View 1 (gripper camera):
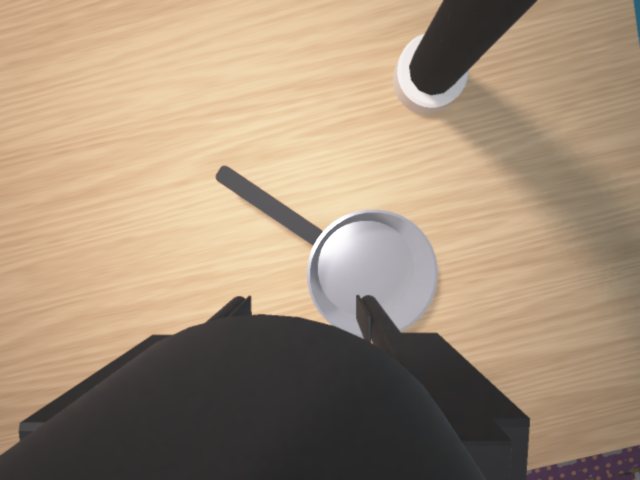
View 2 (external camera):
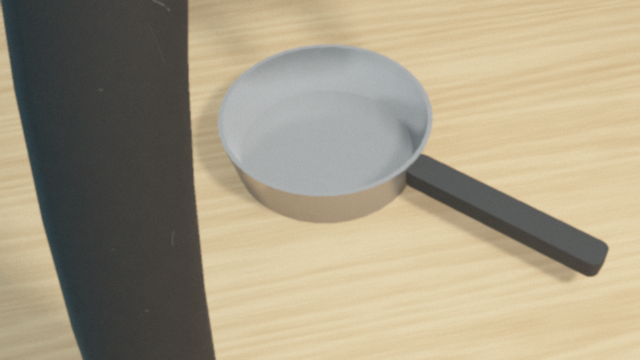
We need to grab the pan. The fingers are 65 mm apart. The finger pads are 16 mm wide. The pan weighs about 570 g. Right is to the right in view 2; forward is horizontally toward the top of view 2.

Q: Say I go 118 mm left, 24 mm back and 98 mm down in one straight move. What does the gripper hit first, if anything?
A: Nothing
